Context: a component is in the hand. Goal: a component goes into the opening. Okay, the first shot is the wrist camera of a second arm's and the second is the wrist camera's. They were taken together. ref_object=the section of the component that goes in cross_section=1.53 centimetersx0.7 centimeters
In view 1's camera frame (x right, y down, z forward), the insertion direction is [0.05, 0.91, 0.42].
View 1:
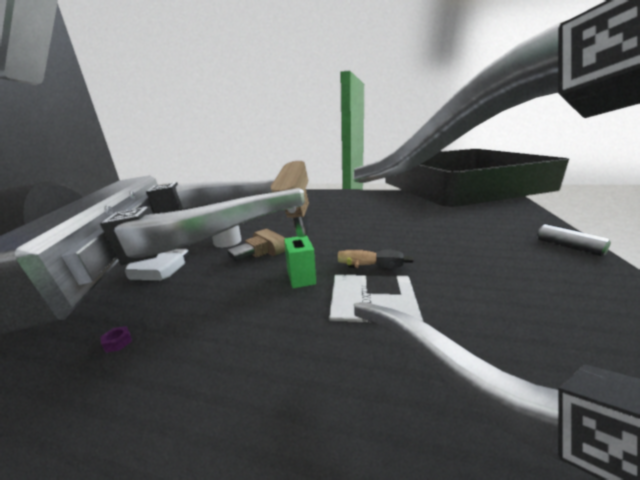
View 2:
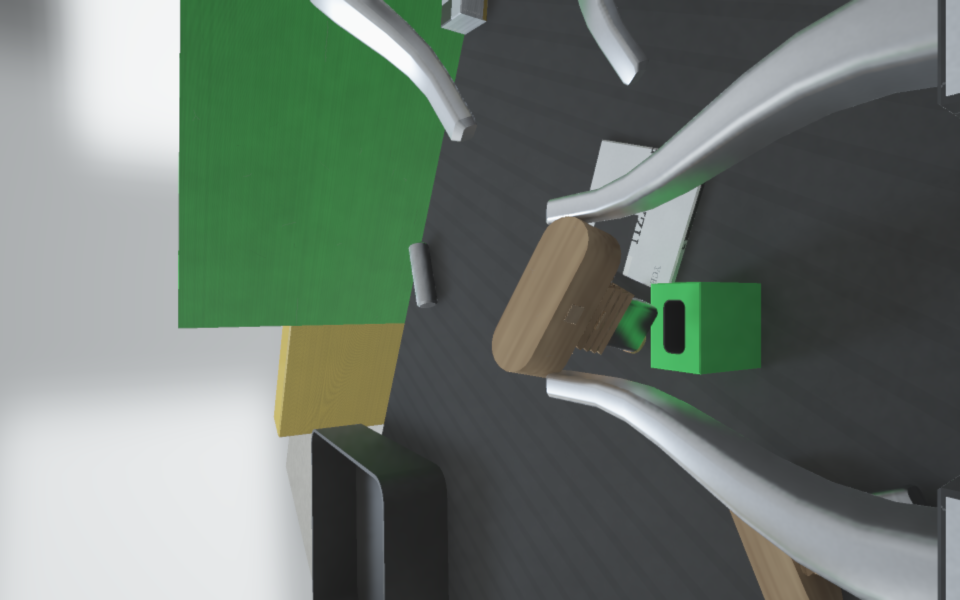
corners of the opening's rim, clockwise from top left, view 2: [664, 300], [684, 300], [684, 354], [664, 351]
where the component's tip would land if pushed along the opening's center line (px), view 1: [304, 242]
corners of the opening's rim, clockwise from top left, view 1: [291, 240], [301, 238], [305, 247], [294, 248]
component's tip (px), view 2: [639, 327]
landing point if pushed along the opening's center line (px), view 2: [660, 326]
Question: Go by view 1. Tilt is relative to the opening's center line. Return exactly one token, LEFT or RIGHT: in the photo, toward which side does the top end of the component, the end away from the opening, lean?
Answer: LEFT
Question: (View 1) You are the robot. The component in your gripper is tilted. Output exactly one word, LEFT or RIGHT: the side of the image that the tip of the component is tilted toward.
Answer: RIGHT
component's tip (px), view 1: [303, 231]
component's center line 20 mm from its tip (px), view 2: [599, 314]
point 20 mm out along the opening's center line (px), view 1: [295, 218]
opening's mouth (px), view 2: [674, 326]
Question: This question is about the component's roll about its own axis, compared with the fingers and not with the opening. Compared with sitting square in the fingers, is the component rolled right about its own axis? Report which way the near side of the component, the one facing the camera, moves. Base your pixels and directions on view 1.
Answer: no
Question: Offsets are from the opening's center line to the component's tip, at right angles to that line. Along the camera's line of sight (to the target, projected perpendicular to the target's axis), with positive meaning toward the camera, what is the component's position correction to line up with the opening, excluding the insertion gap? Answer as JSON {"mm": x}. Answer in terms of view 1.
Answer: {"mm": 0.8}
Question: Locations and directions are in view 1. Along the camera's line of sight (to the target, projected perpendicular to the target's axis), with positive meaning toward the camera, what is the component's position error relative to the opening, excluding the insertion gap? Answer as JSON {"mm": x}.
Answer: {"mm": -0.8}
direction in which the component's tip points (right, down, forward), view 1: [0.17, 0.77, 0.62]
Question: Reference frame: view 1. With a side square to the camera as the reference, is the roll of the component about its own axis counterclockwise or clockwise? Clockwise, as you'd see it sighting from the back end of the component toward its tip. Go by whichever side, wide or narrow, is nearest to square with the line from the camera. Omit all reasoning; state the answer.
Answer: clockwise
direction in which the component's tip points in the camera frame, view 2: [0.74, 0.20, 0.64]
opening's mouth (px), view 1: [298, 243]
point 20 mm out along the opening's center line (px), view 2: [625, 328]
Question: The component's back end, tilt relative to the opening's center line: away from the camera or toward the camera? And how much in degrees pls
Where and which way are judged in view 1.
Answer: 13° toward
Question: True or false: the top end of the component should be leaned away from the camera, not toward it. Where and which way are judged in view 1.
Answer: True
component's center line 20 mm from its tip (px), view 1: [297, 208]
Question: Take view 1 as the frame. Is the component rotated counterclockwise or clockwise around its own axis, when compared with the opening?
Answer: clockwise
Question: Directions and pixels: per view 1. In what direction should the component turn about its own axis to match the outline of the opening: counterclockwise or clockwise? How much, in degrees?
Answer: 25° counterclockwise
